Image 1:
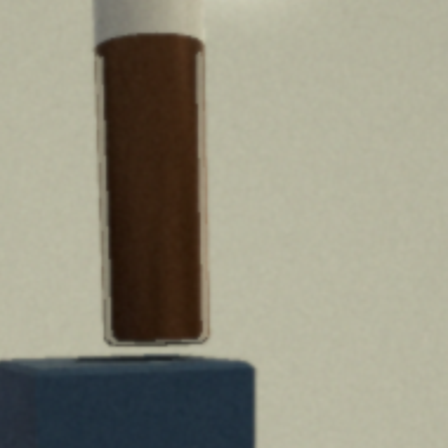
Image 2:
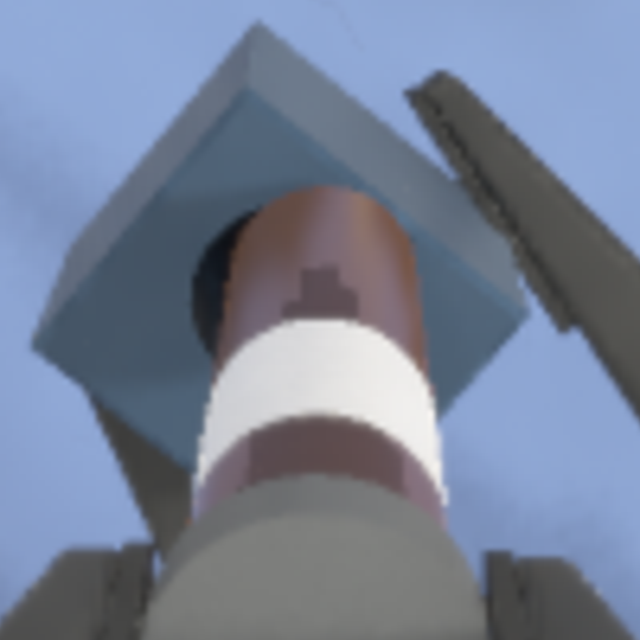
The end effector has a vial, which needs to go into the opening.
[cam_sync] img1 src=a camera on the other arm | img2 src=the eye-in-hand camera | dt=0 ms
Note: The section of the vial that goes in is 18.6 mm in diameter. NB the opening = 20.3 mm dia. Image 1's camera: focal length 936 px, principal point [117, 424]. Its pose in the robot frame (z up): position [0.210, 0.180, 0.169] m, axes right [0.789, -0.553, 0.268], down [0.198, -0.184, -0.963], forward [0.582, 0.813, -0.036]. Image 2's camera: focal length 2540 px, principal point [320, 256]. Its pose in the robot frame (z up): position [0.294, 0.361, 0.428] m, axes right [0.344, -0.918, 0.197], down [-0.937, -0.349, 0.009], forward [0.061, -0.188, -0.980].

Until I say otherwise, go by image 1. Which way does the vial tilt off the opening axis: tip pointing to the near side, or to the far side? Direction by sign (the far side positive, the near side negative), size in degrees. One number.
0

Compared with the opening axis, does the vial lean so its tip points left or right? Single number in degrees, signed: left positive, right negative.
-1
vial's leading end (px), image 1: [157, 344]
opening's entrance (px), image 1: [130, 358]
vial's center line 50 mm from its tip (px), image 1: [148, 45]
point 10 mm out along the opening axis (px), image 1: [129, 300]
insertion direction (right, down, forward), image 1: [0.02, 0.99, 0.12]
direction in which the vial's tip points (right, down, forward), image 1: [0.03, 0.99, 0.12]
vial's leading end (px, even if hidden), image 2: [324, 274]
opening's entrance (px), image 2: [290, 300]
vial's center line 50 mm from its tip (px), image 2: [320, 430]
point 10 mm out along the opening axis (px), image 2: [288, 327]
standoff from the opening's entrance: 2.4 mm
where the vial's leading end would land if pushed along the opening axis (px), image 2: [324, 268]
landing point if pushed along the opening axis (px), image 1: [157, 358]
